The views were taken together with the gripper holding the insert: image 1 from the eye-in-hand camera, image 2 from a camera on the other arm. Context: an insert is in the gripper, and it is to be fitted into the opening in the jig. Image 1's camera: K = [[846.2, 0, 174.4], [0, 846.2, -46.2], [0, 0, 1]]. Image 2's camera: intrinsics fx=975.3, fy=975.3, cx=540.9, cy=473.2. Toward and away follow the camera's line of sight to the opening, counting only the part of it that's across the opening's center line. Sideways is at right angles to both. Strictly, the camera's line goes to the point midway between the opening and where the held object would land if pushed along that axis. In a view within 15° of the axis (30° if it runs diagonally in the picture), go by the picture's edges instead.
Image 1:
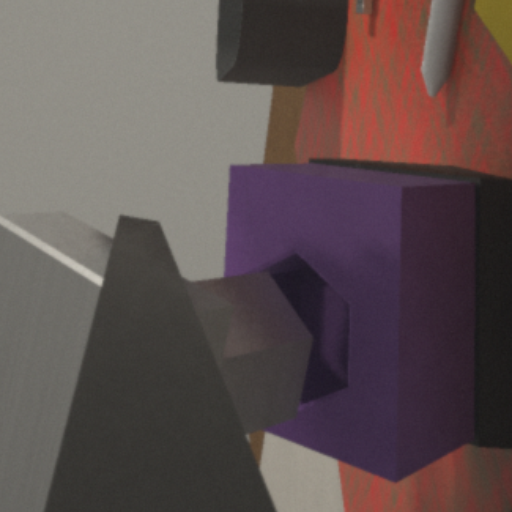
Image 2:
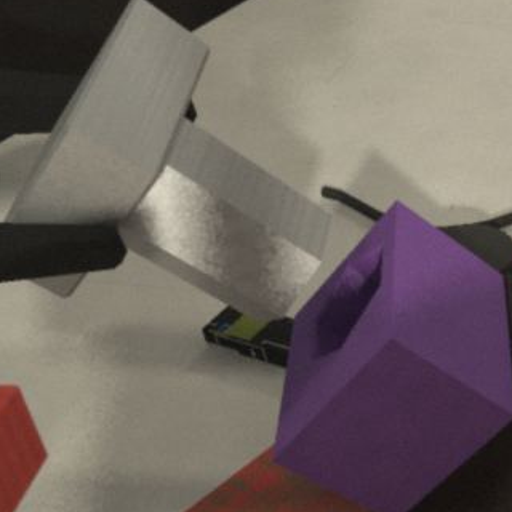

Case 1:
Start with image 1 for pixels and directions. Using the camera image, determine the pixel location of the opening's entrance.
(291, 330)
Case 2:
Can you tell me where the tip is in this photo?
(251, 346)
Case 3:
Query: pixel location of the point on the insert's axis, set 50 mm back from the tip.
(92, 383)
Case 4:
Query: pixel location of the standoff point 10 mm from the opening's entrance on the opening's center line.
(266, 336)
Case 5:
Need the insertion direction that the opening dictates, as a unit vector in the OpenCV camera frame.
[0.68, 0.17, 0.71]
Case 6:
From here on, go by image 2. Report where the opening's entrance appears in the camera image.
(345, 303)
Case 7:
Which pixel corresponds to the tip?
(295, 269)
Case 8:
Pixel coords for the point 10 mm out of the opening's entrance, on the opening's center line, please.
(314, 284)
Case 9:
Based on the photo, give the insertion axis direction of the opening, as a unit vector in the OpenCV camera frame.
[0.73, 0.43, 0.53]
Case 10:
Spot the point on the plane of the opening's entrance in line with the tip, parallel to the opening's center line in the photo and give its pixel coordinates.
(345, 301)
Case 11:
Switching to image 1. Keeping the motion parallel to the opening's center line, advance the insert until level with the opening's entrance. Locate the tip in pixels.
(291, 336)
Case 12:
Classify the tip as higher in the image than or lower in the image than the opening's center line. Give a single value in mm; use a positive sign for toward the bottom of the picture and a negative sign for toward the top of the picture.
1.3
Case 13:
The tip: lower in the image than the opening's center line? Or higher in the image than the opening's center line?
lower
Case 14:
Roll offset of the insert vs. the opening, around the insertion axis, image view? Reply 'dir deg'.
cw 11
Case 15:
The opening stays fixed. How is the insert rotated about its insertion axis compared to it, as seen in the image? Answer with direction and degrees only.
clockwise 11 degrees
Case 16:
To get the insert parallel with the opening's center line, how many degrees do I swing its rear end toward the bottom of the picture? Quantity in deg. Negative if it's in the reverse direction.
1
